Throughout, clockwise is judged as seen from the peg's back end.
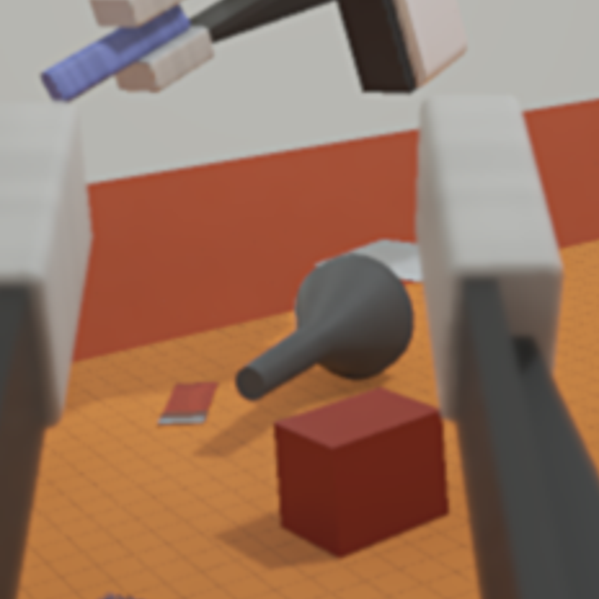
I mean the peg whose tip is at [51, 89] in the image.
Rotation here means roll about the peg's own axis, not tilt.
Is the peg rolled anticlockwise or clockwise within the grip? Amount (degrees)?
19.5° clockwise

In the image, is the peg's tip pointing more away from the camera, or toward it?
toward
